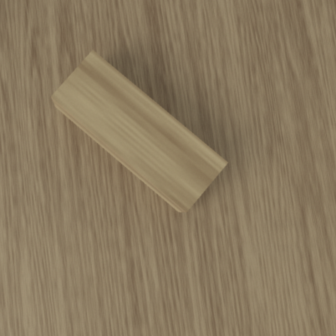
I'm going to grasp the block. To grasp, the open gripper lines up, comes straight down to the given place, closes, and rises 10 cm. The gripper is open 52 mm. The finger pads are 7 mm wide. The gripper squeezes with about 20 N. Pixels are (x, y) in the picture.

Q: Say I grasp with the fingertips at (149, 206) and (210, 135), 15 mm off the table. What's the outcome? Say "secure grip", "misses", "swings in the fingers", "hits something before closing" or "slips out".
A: secure grip
